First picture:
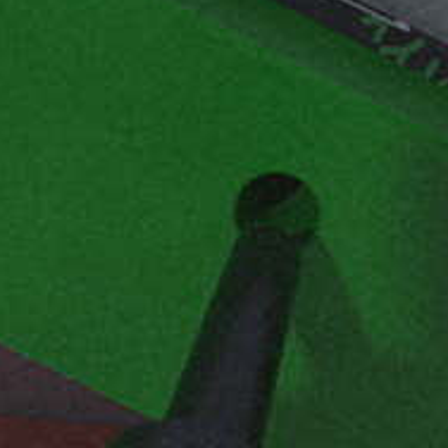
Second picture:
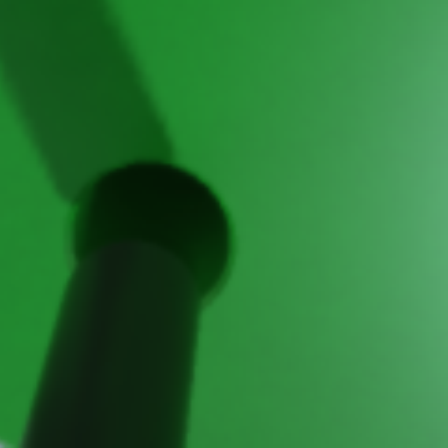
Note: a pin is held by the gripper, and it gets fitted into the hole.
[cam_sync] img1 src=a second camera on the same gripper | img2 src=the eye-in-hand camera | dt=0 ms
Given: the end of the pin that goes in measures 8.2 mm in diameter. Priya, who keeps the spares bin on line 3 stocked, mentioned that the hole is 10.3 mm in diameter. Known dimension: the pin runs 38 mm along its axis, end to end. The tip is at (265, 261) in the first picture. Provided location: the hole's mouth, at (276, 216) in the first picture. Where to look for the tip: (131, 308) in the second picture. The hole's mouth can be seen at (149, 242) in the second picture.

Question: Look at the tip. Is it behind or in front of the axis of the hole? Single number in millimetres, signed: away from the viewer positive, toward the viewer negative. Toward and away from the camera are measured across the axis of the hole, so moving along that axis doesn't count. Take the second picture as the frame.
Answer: -0.7

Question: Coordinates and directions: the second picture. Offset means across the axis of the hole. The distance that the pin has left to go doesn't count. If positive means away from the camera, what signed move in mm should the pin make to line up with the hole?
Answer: +0.7 mm

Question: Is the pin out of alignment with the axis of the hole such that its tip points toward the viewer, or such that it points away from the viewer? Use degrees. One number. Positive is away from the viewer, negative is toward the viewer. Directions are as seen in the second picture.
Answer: +1

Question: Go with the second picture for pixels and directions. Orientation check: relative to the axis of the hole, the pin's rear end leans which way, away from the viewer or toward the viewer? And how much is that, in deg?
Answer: toward, 1 degree

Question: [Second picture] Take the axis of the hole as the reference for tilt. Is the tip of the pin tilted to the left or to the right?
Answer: The tip is tilted to the left.

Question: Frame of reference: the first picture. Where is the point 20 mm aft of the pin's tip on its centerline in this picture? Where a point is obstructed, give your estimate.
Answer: (223, 399)

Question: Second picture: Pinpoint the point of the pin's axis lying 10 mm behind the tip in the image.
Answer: (109, 417)

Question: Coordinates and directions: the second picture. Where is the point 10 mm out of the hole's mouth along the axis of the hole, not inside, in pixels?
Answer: (122, 334)

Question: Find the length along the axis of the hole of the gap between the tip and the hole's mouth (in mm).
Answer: 8.5 mm

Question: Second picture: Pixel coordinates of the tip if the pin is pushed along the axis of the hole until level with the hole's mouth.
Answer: (153, 233)

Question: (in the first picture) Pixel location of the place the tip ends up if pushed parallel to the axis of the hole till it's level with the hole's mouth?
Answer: (274, 221)
